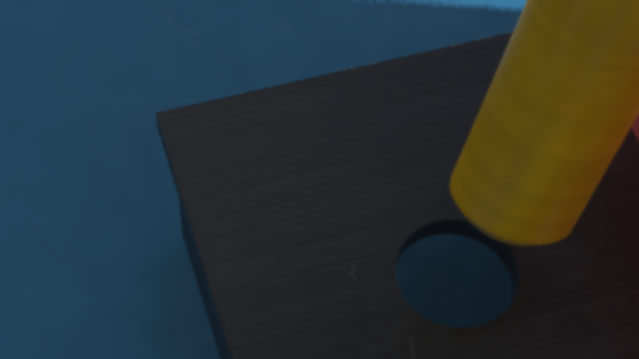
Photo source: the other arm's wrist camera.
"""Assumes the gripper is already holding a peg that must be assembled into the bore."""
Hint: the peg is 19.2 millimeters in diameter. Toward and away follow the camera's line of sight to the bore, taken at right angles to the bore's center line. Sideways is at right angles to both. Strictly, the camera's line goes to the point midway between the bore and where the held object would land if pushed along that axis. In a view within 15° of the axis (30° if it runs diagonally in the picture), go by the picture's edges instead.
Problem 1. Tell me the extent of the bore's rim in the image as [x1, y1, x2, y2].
[395, 219, 518, 327]
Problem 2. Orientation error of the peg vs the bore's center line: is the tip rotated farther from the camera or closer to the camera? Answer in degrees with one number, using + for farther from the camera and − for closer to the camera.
-20.0
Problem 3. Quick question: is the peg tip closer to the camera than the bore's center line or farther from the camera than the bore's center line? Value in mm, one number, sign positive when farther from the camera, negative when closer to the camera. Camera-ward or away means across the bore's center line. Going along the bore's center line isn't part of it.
5.5
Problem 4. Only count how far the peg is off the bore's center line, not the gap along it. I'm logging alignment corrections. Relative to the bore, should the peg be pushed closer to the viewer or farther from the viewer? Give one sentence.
It should be pushed closer to the viewer.
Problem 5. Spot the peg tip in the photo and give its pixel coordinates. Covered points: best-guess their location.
(507, 211)
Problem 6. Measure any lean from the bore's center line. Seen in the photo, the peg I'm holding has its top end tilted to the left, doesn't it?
No
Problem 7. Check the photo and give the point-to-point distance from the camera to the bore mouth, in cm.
16.4 cm
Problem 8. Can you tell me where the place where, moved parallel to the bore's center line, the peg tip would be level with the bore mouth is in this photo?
(489, 252)
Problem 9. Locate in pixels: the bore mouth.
(456, 272)
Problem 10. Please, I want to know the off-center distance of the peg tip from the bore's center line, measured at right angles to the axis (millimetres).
6.5 mm
